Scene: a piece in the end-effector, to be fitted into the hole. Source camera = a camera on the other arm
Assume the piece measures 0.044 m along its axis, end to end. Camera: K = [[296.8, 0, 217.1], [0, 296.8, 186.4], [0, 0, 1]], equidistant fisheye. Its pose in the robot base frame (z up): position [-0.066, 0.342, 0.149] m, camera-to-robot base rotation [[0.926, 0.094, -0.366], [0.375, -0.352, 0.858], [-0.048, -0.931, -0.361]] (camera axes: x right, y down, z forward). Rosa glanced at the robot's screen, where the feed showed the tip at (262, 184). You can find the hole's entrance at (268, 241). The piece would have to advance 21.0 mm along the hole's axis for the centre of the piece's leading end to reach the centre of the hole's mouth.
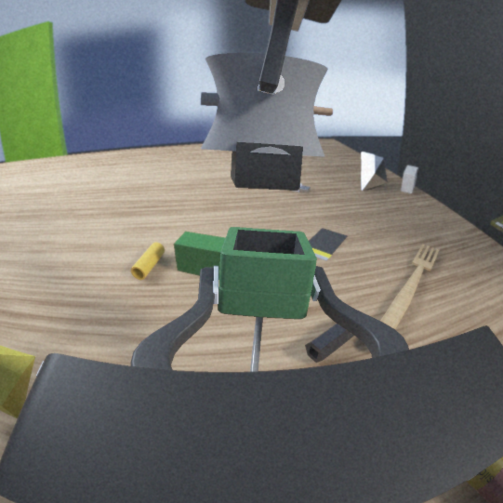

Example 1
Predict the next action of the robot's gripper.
Roll the piece 9° clockwise, as seen from its rear end. Move the piece 3.9 mm to the right. Then slide it straight in.
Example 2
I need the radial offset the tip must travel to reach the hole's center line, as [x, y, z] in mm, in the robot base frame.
[3.8, 0.8, -0.2]
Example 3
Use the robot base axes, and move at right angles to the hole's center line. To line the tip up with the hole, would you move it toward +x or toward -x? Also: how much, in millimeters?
+x, 3.8 mm
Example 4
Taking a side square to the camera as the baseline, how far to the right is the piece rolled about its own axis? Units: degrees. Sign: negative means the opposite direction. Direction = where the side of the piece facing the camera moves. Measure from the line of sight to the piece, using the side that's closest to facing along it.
10
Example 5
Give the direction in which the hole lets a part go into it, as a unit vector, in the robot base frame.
[-0.01, -0.23, -0.97]
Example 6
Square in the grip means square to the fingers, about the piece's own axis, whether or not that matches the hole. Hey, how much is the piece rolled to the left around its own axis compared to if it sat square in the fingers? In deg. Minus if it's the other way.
-9
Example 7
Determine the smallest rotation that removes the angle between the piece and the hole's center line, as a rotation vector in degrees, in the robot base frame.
[0, 0, 0]
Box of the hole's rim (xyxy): [233, 229, 304, 254]
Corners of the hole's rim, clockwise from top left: (238, 229), (296, 233), (304, 254), (233, 249)
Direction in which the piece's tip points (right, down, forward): [-0.05, 0.99, 0.15]
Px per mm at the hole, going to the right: 2.7
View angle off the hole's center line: 71°
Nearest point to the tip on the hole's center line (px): (273, 185)
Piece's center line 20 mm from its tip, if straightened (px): (265, 128)
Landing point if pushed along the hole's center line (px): (257, 240)
